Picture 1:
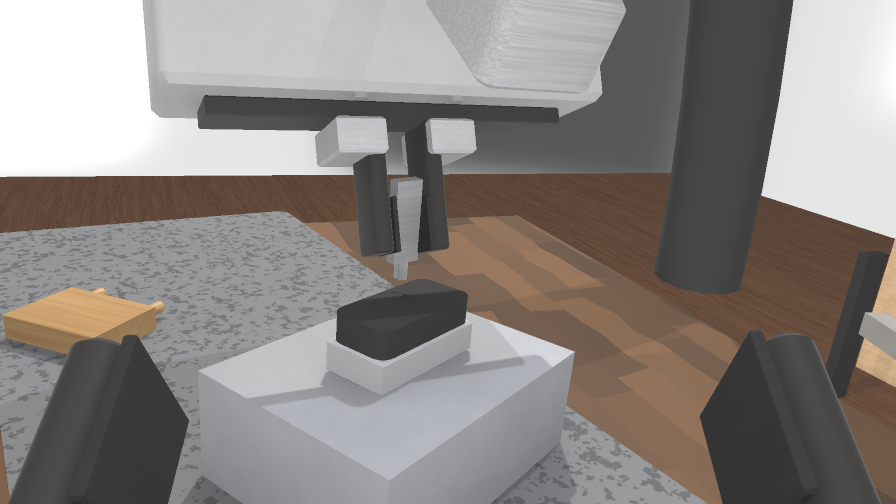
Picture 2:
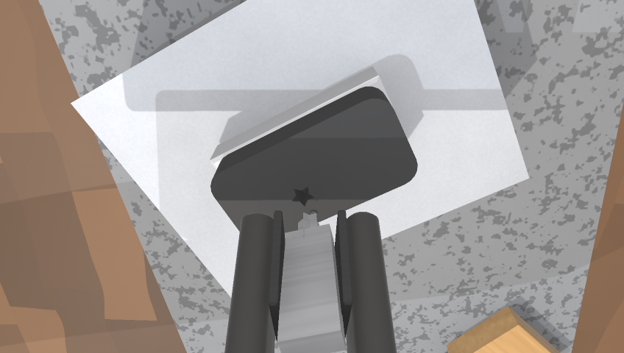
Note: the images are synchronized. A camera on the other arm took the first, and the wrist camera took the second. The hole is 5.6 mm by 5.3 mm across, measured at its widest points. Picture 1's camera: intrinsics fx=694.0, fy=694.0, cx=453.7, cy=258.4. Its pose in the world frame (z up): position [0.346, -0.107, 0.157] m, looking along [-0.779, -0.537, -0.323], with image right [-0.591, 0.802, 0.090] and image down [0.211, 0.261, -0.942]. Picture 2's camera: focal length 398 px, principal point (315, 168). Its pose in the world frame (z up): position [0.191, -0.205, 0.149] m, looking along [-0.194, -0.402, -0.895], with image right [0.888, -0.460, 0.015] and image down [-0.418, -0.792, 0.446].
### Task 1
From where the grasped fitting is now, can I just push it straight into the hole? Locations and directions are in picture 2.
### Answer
No. Twist the grasped fitting 14 deg counterclockwise, as seen from its rear end. Shift the grasped fitting 1.6 mm left and 3.0 mm to the near side. Then guide it straight in.
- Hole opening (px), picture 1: (407, 296)
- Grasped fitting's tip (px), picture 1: (400, 278)
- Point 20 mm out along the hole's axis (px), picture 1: (411, 242)
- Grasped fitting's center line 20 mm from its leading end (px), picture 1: (404, 224)
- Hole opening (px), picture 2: (302, 196)
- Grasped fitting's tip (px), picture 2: (309, 219)
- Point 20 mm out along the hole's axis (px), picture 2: (301, 246)
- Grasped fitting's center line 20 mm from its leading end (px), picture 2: (310, 277)
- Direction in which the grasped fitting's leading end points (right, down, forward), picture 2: [-0.03, -0.44, 0.90]
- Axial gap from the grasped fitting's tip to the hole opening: 5.9 mm
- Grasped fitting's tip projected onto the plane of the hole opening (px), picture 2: (309, 206)
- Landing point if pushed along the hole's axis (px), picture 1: (399, 293)
